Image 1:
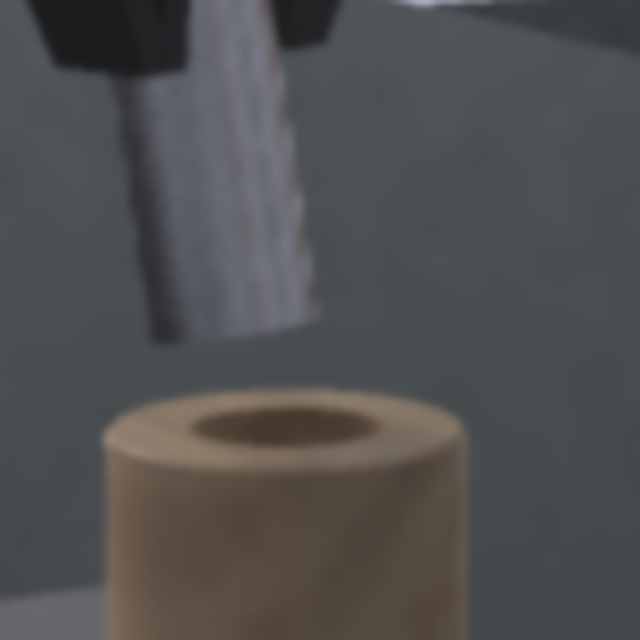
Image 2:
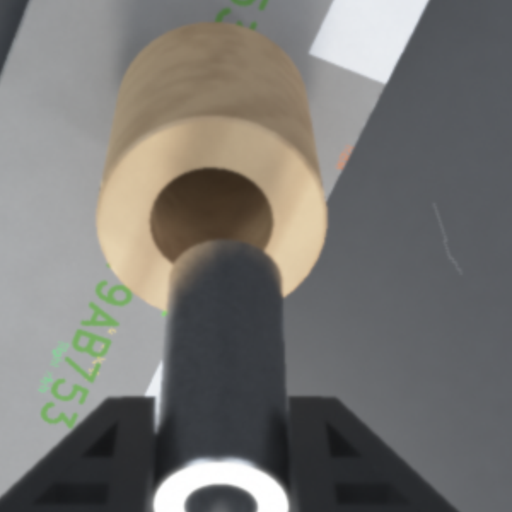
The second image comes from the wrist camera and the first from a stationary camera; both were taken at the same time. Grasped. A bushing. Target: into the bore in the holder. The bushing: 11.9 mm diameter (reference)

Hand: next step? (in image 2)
Swing the bushing's tail end 11 deg toward the viewer, pivoting on its leading end. Move the bushing 1.5 mm to the left and 3.4 mm toward the viewer. Then slide it straight in.
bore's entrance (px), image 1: [286, 426]
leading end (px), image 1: [234, 331]
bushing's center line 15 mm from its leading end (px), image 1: [202, 119]
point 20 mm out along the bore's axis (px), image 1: [284, 143]
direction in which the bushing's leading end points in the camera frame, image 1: [0.15, 0.99, -0.03]
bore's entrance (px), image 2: [211, 222]
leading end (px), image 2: [225, 282]
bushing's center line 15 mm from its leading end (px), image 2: [223, 395]
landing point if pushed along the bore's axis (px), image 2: [225, 250]
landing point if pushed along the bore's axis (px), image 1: [235, 424]
